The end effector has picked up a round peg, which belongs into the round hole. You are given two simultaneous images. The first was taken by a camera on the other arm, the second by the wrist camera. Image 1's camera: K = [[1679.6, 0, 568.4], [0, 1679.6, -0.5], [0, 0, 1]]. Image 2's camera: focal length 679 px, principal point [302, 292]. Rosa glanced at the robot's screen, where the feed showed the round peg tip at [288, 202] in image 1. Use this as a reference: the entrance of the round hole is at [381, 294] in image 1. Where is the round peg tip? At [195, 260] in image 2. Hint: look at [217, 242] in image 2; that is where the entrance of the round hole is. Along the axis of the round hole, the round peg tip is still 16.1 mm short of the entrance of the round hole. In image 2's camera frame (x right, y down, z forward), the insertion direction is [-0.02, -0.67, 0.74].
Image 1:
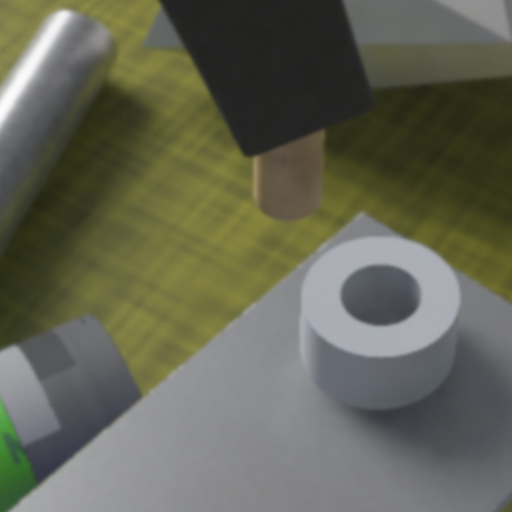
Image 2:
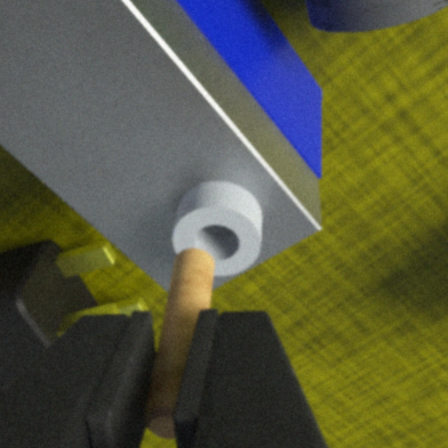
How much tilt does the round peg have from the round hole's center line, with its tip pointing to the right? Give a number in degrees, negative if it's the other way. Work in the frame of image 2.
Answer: 0

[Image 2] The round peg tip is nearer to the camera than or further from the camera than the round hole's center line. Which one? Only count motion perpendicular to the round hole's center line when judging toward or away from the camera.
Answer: nearer

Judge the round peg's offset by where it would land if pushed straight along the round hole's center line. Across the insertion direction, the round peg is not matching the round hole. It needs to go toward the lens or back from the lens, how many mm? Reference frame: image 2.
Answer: Back from the lens, 9 mm.

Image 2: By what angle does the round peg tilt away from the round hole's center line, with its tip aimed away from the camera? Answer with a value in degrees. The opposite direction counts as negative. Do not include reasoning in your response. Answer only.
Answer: 0
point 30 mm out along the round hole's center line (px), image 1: [394, 56]
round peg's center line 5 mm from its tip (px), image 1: [288, 161]
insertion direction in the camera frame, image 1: [-0.11, 0.78, 0.62]
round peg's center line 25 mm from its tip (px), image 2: [173, 395]
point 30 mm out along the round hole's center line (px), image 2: [201, 375]
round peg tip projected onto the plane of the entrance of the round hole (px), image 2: [204, 197]
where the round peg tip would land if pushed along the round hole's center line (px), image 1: [287, 324]
